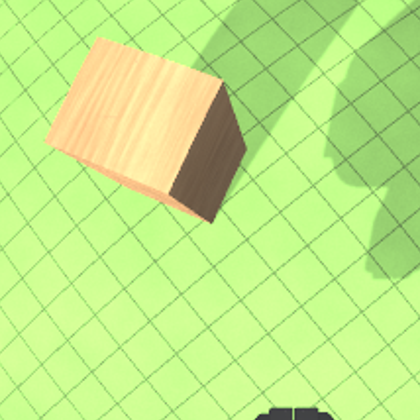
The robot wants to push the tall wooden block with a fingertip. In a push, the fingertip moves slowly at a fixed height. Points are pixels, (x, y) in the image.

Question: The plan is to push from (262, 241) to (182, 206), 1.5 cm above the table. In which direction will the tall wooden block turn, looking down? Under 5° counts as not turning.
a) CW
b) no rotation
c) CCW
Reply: a
